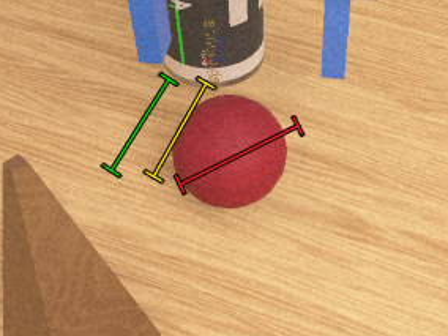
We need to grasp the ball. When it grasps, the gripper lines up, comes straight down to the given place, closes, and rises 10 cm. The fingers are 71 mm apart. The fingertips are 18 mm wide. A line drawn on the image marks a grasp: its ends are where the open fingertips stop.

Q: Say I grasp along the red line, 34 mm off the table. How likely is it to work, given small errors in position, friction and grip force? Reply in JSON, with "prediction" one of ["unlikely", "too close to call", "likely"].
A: {"prediction": "likely"}
